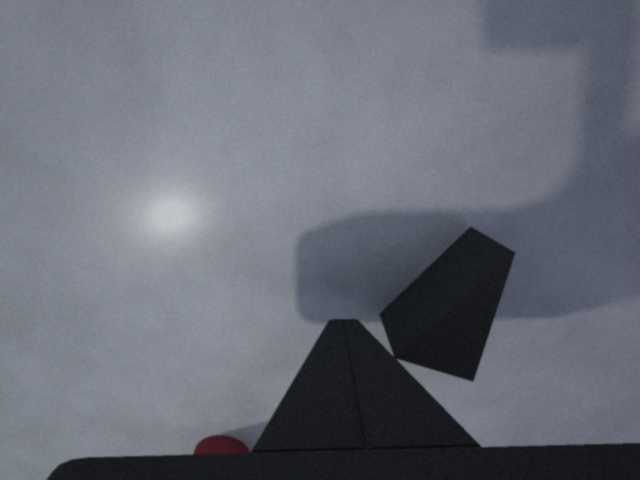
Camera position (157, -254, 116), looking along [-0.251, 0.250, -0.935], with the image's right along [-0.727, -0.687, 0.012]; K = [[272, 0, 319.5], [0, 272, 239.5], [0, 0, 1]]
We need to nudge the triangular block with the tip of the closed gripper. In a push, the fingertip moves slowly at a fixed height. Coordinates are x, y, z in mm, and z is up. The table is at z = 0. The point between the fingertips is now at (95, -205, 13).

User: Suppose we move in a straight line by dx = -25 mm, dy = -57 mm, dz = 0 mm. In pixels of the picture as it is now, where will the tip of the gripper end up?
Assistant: (480, 273)

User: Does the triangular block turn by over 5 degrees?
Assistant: Yes

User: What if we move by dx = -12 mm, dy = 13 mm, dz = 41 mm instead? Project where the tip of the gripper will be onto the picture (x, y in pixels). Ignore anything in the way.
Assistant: (350, 443)

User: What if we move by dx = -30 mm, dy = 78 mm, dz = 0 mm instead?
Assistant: (281, 438)

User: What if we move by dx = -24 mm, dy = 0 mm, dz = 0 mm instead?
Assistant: (378, 350)

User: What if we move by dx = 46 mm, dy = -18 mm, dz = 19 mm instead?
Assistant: (290, 247)

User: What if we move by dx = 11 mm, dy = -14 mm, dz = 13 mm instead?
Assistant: (350, 305)

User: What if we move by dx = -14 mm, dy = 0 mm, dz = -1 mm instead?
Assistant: (363, 337)
